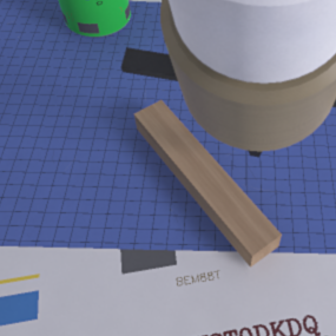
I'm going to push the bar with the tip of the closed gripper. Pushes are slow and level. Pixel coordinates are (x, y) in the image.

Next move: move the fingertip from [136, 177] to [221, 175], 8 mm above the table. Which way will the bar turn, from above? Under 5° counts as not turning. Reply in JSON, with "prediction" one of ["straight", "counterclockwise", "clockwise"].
{"prediction": "clockwise"}
